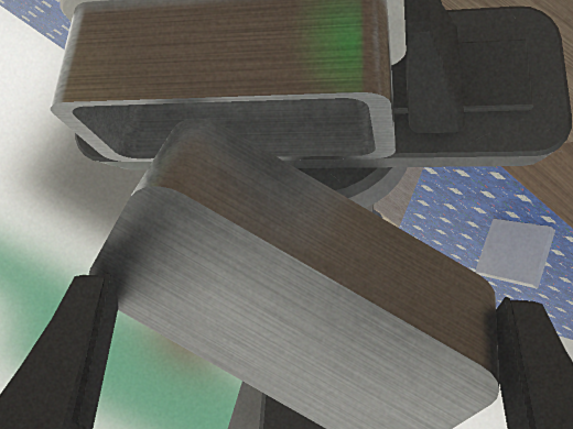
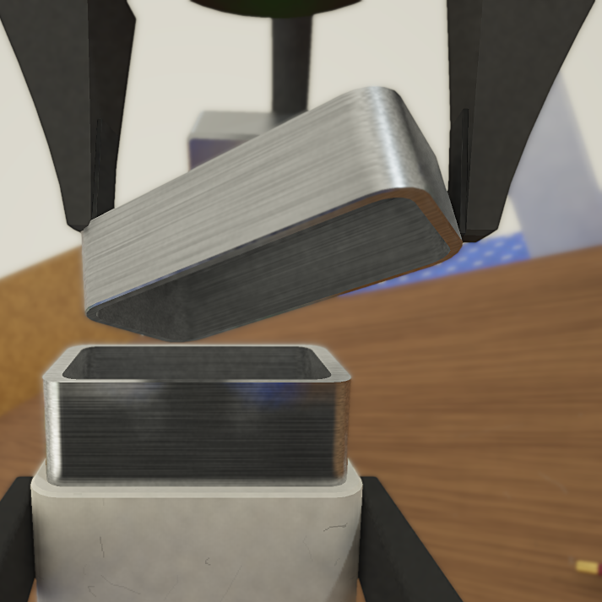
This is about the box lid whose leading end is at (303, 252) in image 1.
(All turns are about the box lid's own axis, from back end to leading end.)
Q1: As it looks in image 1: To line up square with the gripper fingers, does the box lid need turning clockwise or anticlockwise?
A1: Anticlockwise
